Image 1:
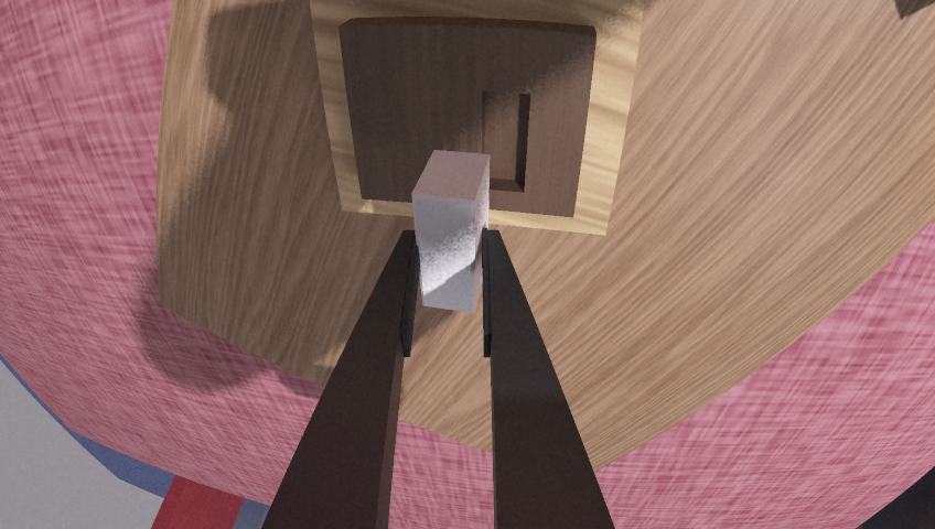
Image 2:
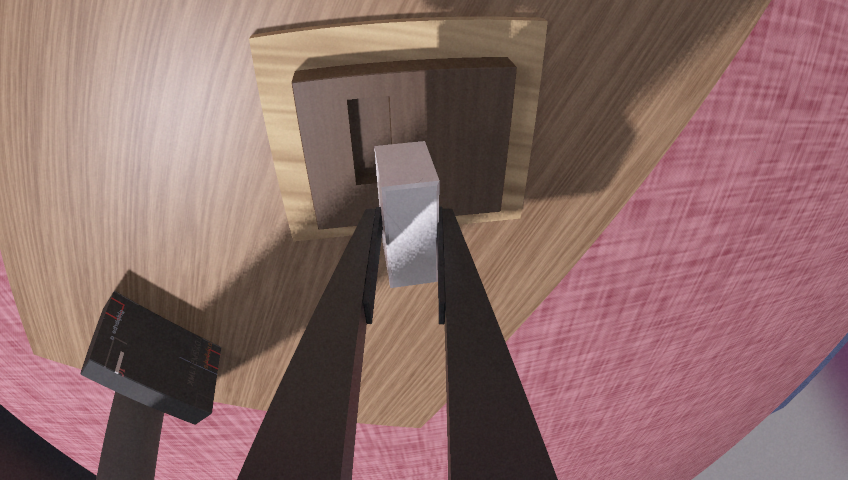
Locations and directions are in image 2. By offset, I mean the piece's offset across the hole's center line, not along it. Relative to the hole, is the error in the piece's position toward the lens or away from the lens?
Toward the lens
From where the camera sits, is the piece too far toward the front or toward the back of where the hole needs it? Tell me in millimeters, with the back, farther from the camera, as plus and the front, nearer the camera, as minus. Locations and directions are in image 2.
-1 mm
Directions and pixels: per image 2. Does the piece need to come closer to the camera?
No.
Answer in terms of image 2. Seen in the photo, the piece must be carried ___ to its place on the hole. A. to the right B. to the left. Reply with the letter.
B
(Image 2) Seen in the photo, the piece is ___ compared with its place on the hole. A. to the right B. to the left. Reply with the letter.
A
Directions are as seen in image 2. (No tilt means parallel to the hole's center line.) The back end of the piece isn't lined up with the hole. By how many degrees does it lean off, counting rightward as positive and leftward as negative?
+2°
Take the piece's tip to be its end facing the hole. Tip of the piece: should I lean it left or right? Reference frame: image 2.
Right.
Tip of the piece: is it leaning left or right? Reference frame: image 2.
Left.
